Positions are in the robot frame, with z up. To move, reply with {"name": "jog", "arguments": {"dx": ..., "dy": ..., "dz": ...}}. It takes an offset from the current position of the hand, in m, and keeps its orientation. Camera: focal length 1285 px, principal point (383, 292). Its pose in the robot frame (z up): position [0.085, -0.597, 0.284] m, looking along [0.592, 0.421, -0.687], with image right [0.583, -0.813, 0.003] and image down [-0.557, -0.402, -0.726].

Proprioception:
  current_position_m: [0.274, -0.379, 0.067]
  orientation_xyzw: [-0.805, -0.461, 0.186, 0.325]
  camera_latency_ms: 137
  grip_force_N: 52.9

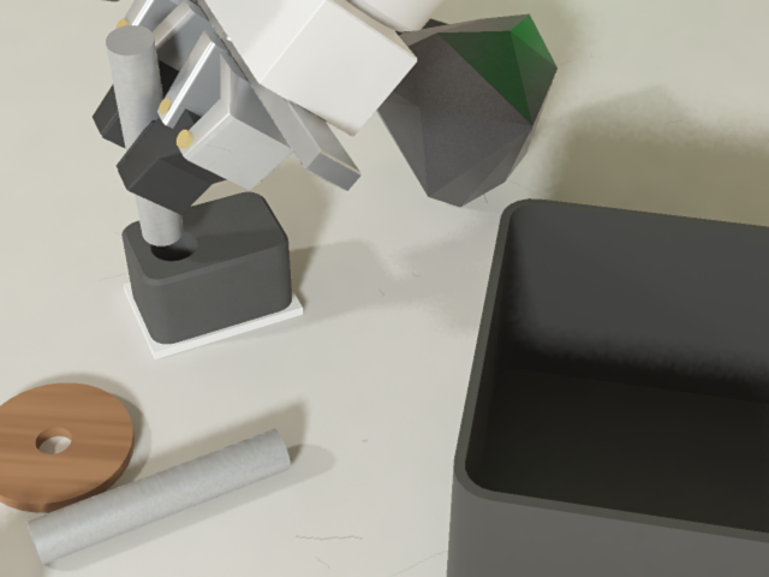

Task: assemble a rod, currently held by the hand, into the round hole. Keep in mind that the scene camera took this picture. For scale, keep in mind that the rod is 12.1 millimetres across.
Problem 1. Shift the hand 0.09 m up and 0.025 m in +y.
{"name": "jog", "arguments": {"dx": 0.000, "dy": 0.025, "dz": 0.090}}
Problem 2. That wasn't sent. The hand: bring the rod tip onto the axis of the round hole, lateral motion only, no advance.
{"name": "jog", "arguments": {"dx": 0.004, "dy": 0.001, "dz": 0.000}}
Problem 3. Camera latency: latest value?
137 ms
